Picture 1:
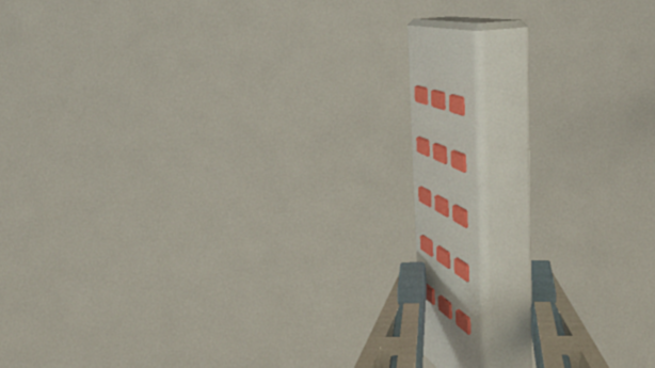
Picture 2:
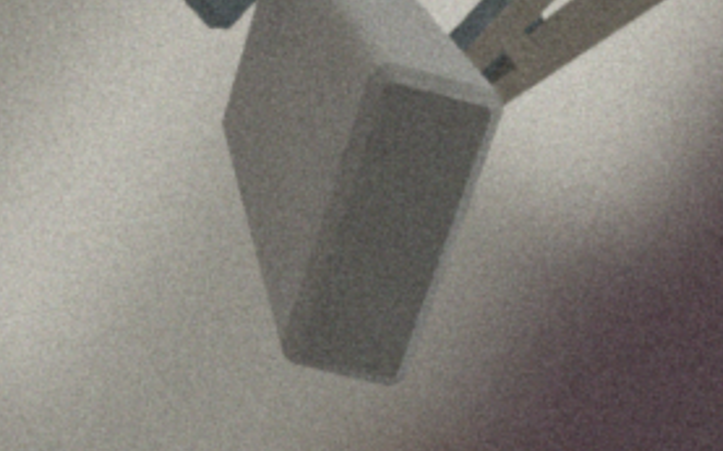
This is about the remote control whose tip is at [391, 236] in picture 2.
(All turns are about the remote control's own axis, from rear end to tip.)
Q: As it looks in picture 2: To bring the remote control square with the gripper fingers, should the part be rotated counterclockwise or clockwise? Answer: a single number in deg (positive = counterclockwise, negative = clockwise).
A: -32
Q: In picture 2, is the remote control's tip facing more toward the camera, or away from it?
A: Toward
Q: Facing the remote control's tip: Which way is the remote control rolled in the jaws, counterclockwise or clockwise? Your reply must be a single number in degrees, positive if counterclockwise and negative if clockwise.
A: 32
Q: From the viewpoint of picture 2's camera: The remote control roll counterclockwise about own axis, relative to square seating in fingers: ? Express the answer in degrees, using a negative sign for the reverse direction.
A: 32
